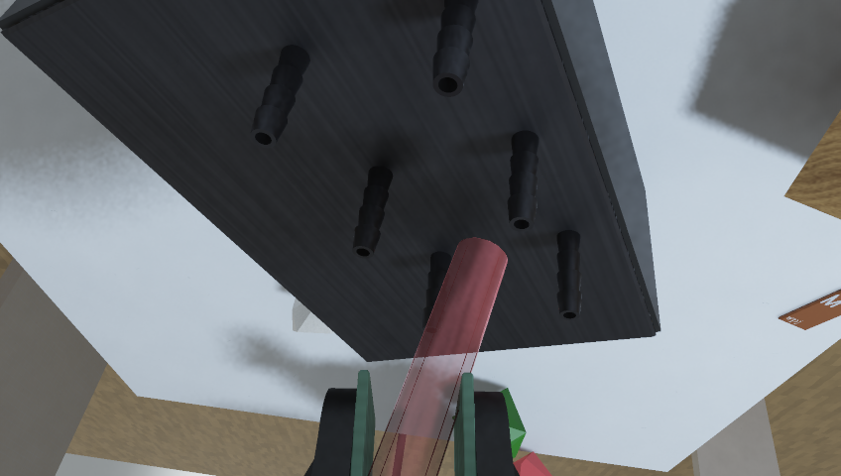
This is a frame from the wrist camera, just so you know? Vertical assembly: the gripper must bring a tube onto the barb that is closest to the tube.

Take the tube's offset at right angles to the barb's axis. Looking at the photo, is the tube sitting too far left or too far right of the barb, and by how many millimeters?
Too far left, 6.5 mm

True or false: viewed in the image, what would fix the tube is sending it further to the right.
True

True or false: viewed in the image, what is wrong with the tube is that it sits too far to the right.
False

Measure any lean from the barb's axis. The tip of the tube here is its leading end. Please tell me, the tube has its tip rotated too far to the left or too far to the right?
Too far to the right.
